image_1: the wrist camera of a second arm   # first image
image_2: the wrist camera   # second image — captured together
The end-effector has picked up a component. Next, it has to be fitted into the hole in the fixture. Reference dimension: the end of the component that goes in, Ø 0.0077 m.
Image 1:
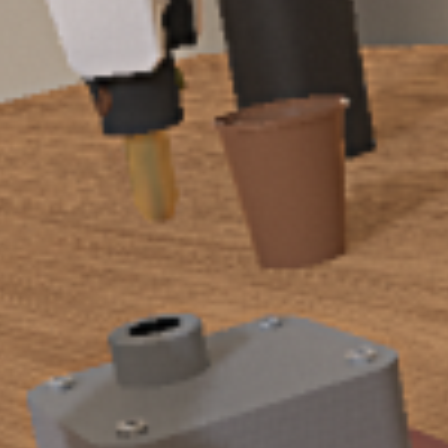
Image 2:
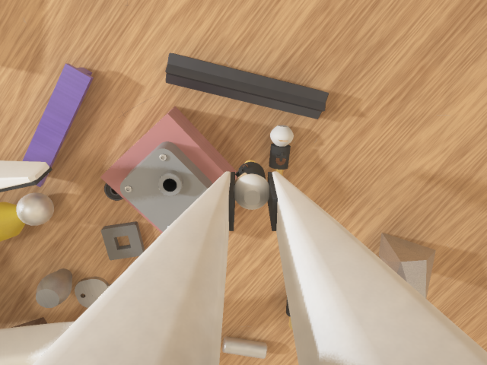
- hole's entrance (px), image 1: (154, 326)
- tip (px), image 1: (160, 218)
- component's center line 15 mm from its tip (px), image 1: (144, 132)
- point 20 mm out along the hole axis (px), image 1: (128, 189)
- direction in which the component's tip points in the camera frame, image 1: [0.15, 0.95, 0.26]
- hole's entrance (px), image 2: (169, 185)
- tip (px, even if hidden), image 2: (250, 165)
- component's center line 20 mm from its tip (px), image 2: (251, 177)
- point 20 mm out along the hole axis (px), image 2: (164, 198)
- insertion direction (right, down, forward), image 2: [-0.06, -0.32, 0.94]
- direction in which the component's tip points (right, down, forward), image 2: [0.00, -0.35, 0.94]
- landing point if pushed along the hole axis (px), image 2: (249, 161)
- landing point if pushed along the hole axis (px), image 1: (166, 254)

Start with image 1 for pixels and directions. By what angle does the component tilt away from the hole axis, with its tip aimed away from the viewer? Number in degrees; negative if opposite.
+3.6

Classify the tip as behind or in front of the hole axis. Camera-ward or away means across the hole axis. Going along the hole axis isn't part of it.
behind

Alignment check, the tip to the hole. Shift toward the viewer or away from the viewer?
toward

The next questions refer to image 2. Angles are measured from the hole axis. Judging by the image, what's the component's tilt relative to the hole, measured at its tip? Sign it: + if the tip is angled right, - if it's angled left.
3.0°

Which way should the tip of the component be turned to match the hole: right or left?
Left
